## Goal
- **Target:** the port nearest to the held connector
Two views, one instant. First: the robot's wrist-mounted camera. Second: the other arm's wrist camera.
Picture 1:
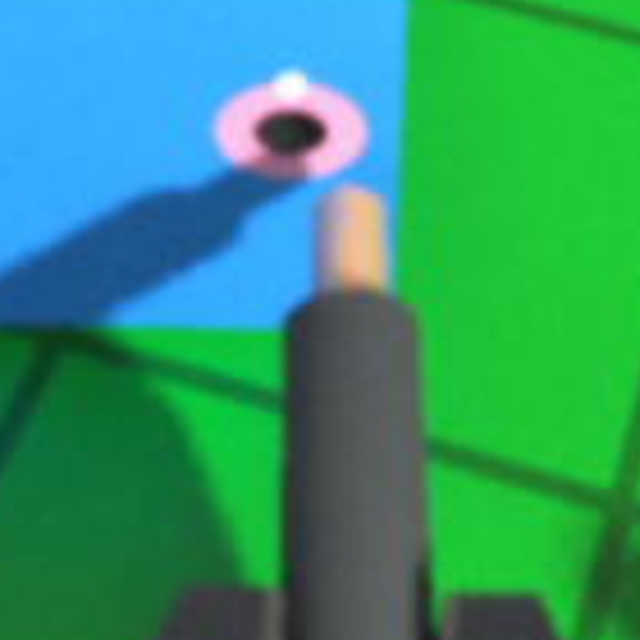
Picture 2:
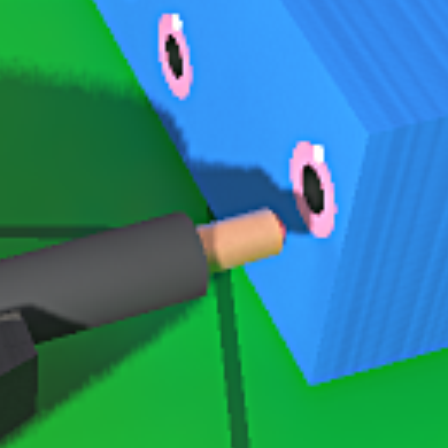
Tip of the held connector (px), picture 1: (346, 201)
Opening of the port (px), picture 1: (290, 132)
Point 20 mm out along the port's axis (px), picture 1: (282, 357)
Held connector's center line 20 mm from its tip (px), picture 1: (352, 441)
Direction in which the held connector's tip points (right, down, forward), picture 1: [-0.06, -0.72, 0.70]
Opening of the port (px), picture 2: (313, 189)
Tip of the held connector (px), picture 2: (277, 229)
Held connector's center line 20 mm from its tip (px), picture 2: (115, 275)
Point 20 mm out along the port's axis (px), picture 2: (153, 229)
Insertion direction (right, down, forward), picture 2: [0.93, -0.26, 0.27]
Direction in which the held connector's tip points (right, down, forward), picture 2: [0.92, -0.28, 0.29]
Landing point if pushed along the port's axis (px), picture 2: (328, 217)
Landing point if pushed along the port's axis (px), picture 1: (347, 133)

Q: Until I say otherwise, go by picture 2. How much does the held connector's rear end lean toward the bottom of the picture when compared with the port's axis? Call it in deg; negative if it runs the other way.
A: 1

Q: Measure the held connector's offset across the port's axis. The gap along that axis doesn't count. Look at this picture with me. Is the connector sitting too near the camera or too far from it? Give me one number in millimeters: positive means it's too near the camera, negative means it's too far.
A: +2.7 mm

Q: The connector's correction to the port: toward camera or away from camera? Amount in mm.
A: Away from camera, 2.7 mm.

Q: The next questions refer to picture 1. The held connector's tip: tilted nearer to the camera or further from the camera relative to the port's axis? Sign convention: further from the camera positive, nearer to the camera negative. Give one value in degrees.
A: 0
